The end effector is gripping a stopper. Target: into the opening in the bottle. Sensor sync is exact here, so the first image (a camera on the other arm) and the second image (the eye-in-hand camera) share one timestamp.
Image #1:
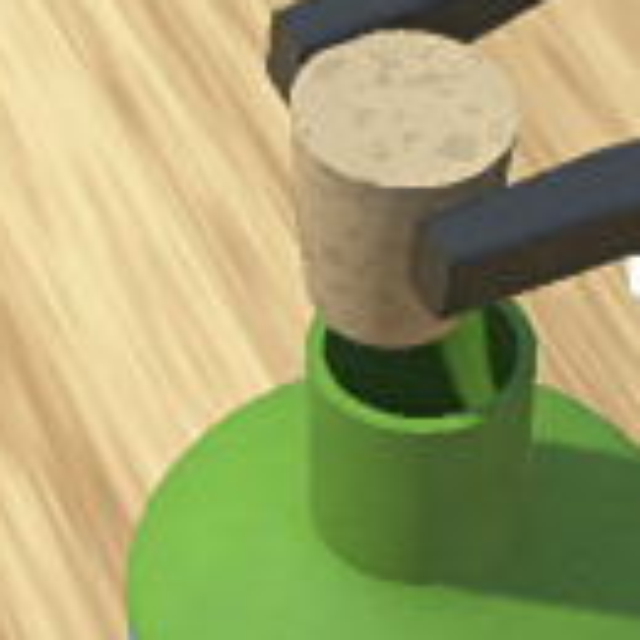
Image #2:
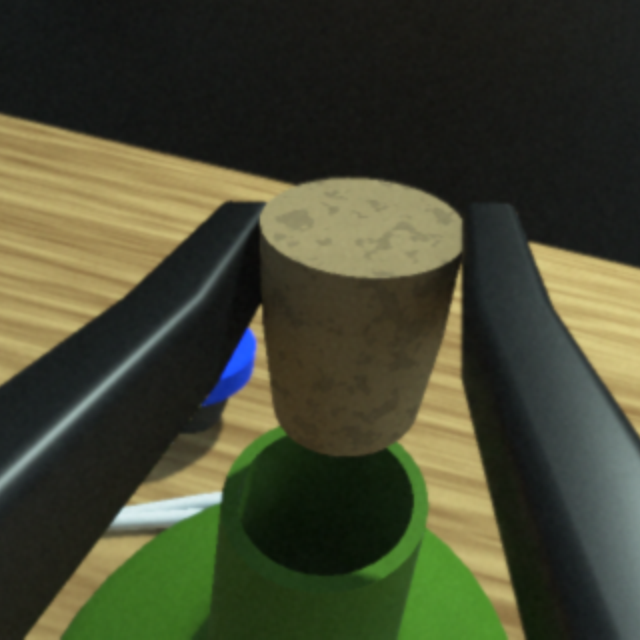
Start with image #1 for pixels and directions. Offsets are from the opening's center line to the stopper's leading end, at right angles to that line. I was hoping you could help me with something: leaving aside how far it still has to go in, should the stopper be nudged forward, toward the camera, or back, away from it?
back

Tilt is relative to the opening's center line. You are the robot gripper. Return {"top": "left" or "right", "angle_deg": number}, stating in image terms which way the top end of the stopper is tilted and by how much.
{"top": "right", "angle_deg": 3}

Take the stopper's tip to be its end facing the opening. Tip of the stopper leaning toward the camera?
No

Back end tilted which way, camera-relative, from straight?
Toward the camera.

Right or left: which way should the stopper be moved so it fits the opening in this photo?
right

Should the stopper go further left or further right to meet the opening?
right
